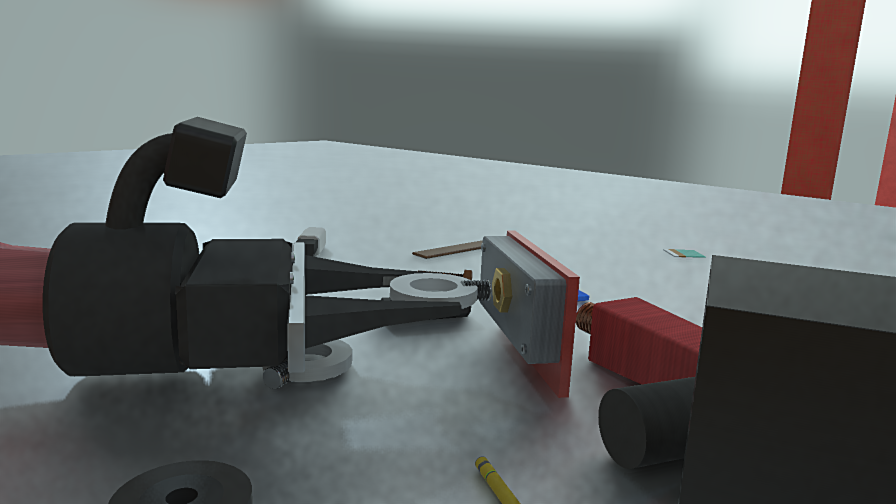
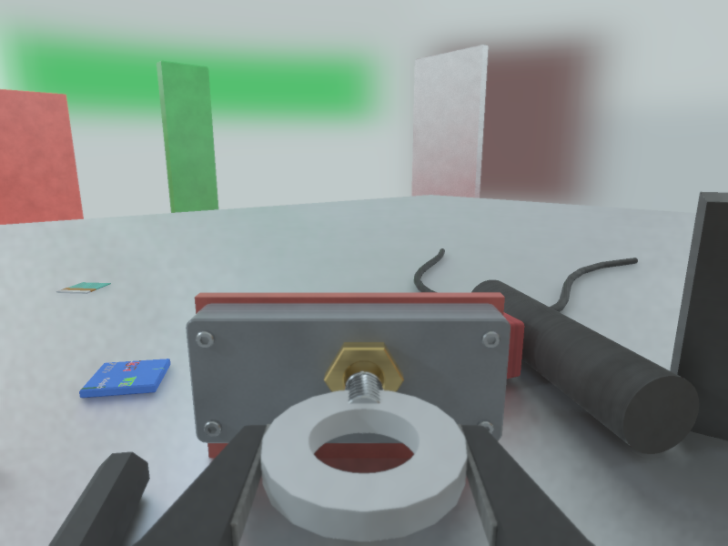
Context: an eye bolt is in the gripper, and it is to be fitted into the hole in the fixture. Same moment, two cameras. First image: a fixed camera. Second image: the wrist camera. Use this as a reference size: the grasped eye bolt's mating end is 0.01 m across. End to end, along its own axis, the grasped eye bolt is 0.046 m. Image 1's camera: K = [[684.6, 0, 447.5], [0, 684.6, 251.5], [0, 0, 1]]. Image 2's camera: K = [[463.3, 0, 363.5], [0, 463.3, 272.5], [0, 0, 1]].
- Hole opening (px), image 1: (497, 289)
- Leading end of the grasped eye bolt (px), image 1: (488, 290)
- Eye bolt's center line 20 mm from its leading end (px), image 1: (446, 290)
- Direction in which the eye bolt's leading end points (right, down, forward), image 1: [0.98, -0.01, 0.20]
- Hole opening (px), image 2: (363, 380)
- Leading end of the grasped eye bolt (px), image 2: (363, 388)
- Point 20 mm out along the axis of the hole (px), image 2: (363, 422)
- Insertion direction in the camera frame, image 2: [0.00, -0.23, 0.97]
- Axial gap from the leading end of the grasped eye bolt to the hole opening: 4.2 mm
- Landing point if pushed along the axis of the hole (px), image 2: (363, 380)
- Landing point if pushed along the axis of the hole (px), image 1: (497, 289)
